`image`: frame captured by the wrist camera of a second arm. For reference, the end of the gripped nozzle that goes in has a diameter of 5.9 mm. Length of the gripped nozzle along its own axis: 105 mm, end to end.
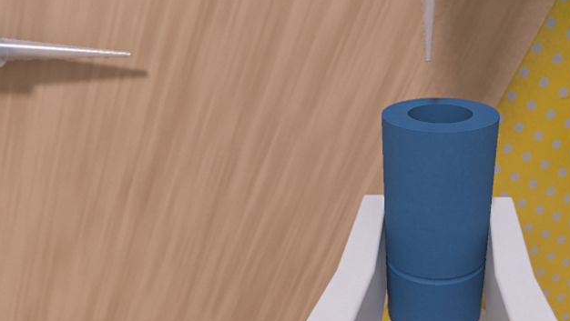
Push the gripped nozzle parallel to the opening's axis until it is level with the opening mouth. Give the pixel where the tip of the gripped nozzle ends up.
(427, 112)
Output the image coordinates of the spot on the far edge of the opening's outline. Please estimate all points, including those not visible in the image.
(440, 104)
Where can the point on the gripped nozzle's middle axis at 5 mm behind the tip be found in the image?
(428, 35)
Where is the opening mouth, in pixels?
(440, 113)
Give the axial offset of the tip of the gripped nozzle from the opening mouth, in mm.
10.4 mm
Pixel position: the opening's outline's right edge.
(473, 113)
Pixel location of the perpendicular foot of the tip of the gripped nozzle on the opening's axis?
(441, 61)
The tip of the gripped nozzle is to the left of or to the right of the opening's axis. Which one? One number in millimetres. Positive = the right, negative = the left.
-2.8
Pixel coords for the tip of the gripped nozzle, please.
(427, 61)
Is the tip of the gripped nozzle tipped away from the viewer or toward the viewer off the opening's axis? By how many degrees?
0°
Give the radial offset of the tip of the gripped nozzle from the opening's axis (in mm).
2.9 mm
